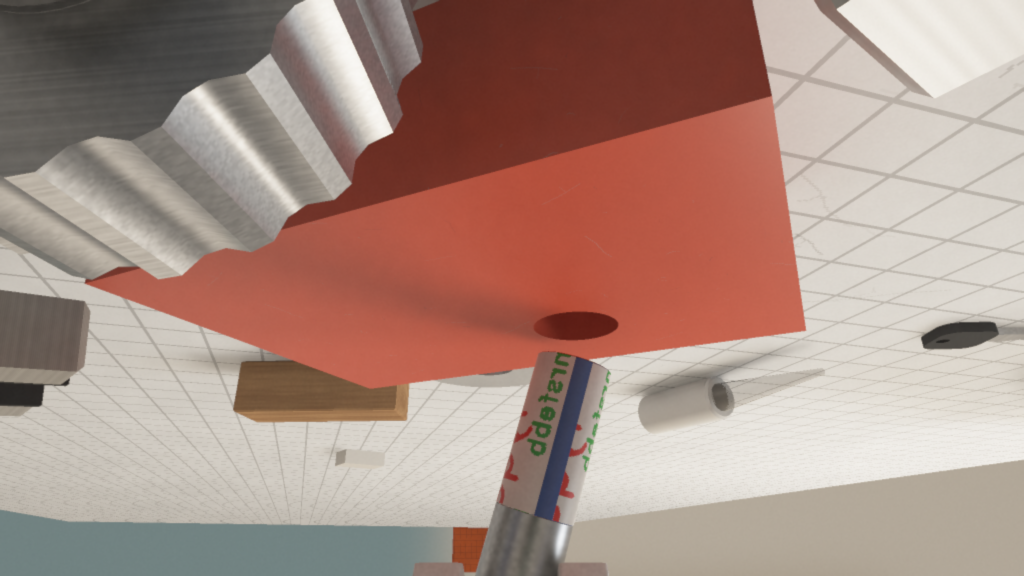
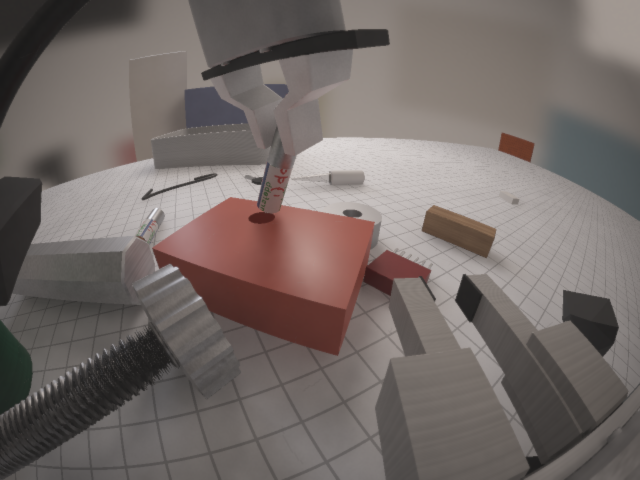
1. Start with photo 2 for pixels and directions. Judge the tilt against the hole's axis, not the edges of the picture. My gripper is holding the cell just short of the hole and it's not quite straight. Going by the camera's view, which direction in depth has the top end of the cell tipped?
Toward the camera
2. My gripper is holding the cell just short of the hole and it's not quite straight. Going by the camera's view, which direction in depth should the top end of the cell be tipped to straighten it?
Away from the camera
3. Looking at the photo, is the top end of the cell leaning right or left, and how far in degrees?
Right, 14.4°
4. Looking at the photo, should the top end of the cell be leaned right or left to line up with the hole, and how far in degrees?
Left, 14.4°
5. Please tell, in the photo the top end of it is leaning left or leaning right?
right
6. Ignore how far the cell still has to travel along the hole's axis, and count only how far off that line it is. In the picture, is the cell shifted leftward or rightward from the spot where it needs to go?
It's shifted rightward.
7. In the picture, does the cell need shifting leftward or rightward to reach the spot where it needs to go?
It needs shifting leftward.
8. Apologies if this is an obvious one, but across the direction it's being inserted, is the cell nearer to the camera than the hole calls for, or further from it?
further
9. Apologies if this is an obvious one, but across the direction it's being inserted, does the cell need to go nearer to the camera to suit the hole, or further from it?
nearer
